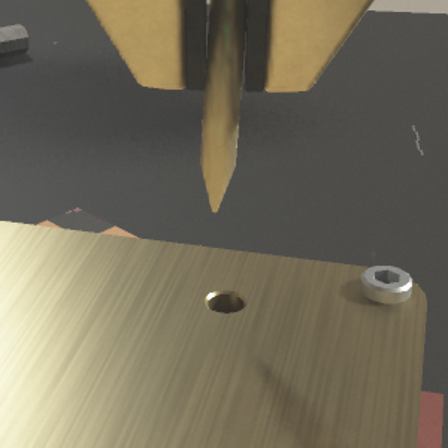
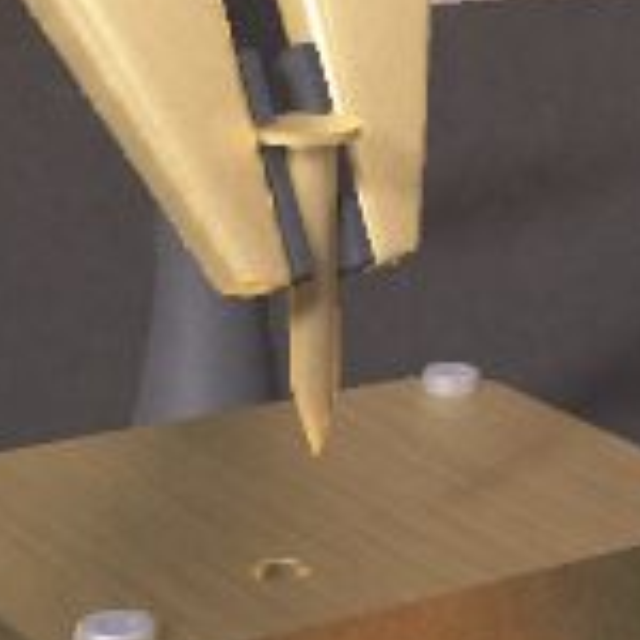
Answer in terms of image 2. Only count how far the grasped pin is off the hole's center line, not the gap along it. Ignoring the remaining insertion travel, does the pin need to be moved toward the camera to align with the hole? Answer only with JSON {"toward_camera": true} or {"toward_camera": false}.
{"toward_camera": false}
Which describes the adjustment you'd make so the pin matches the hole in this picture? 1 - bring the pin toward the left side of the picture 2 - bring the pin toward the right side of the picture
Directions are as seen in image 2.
1
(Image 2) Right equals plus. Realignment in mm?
-3.3 mm
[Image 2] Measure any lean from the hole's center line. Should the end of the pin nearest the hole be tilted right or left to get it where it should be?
left
